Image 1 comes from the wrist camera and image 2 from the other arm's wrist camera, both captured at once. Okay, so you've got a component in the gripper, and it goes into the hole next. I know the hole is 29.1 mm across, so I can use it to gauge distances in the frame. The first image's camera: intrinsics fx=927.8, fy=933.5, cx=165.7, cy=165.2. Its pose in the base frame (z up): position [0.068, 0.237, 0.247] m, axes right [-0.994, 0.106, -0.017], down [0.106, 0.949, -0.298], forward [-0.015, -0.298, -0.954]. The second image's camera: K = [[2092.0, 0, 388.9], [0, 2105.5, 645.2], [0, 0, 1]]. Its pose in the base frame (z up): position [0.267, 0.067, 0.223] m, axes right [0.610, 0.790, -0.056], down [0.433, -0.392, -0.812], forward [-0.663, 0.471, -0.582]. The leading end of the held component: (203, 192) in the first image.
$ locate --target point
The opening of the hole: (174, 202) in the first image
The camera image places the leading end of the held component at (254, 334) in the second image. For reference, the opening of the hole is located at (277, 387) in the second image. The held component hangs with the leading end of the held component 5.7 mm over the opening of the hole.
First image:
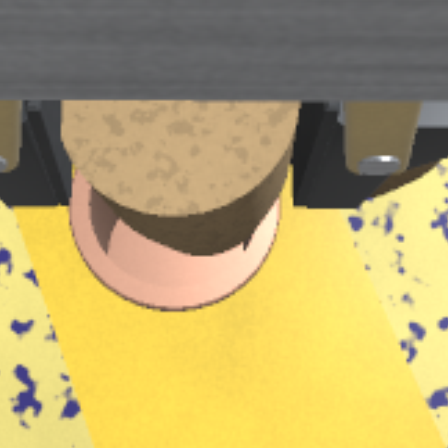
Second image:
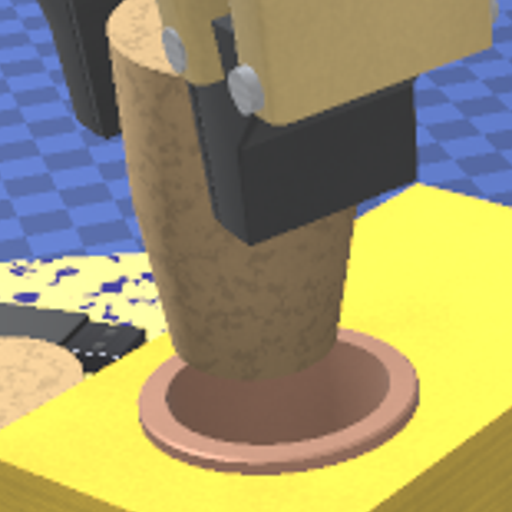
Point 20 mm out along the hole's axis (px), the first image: (172, 167)
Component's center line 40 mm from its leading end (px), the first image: (178, 102)
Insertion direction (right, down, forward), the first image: [0.02, 0.30, 0.95]
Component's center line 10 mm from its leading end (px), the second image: (250, 265)
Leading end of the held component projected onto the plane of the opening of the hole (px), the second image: (258, 373)
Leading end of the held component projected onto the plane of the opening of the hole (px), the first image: (202, 201)
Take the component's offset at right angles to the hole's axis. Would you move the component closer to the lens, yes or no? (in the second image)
Yes
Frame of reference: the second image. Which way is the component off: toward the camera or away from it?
Away from the camera, 4.3 mm.
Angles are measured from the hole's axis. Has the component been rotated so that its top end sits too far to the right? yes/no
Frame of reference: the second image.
yes
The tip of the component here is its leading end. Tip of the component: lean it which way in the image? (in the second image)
Right
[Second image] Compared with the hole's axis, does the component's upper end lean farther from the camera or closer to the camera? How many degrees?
Closer, 5°
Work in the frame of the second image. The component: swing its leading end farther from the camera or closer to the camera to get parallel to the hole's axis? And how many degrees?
Closer, 5°
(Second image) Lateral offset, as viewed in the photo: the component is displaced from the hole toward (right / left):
Left
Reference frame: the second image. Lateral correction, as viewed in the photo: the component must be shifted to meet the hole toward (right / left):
Right
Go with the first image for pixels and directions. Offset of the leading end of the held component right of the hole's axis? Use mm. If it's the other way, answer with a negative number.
4.8
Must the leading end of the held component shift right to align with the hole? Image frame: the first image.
No
